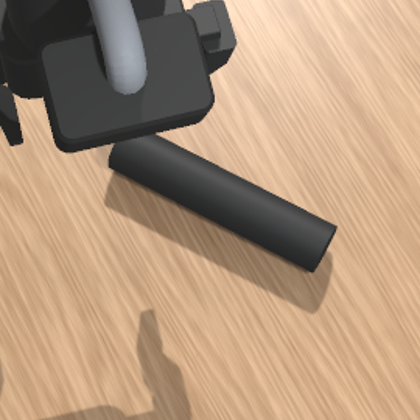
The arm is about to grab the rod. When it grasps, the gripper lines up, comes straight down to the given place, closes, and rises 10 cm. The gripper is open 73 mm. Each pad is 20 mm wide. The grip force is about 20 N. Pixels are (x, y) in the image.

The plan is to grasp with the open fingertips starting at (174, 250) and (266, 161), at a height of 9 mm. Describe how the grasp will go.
It's held firmly, and lifts cleanly.
